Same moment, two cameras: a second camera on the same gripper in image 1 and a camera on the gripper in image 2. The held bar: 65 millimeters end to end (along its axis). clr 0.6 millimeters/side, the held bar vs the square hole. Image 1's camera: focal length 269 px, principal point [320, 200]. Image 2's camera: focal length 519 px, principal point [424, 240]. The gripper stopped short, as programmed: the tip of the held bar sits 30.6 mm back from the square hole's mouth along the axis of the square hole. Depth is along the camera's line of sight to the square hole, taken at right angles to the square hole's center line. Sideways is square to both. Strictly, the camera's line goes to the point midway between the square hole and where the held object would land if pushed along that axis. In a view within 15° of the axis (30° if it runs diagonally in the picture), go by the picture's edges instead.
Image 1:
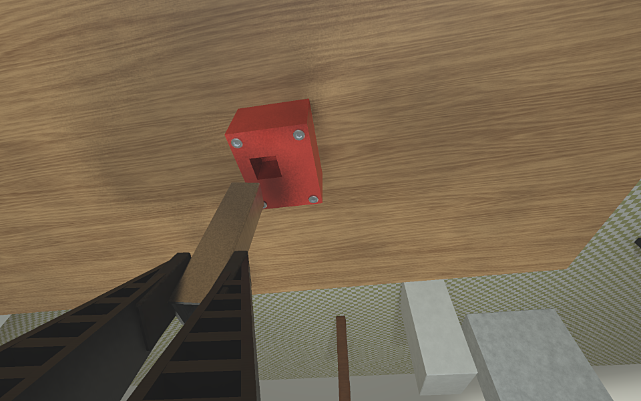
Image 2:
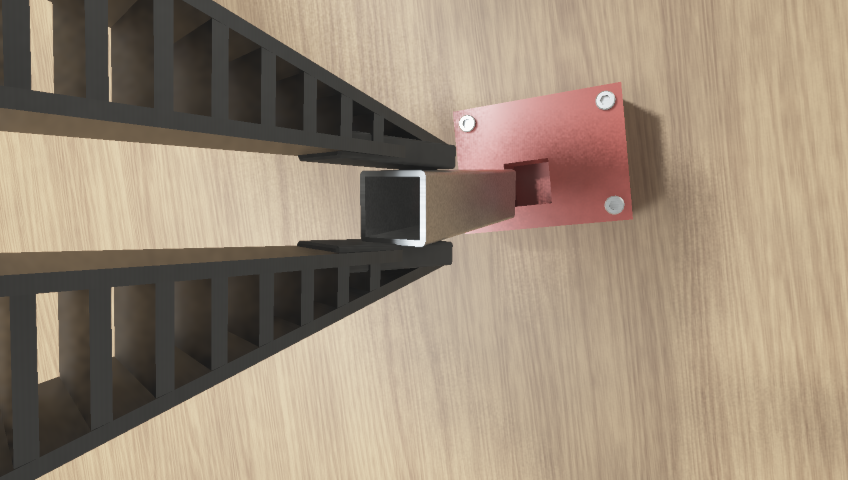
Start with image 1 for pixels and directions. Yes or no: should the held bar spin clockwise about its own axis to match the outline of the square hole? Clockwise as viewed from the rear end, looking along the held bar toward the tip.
no

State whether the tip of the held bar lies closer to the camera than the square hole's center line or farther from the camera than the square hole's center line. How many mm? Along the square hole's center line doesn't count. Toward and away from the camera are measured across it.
3.9 mm closer

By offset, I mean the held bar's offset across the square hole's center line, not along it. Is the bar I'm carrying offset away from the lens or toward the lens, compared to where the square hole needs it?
It's offset toward the lens.

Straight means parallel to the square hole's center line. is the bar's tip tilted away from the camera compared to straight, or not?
yes

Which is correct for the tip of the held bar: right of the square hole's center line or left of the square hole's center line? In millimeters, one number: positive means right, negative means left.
-5.7

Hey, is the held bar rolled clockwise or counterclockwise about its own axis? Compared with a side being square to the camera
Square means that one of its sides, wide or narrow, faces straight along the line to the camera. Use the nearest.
counterclockwise

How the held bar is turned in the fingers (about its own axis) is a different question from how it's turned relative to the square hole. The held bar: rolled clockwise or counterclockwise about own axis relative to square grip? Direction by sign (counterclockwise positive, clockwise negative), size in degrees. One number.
0
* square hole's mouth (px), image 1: [266, 168]
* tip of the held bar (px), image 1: [247, 194]
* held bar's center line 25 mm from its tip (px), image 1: [233, 228]
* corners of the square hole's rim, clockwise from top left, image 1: [249, 158], [275, 155], [282, 176], [257, 179]
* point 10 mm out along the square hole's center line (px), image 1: [263, 178]
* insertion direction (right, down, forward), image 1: [0.00, -0.68, 0.73]
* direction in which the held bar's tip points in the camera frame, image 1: [0.05, -0.63, 0.78]
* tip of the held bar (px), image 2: [492, 193]
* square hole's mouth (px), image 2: [527, 183]
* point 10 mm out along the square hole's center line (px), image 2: [522, 182]
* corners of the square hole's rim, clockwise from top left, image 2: [503, 163], [548, 157], [552, 203], [507, 207]
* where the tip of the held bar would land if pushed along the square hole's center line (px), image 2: [511, 193]
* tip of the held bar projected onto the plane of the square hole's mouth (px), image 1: [258, 160]
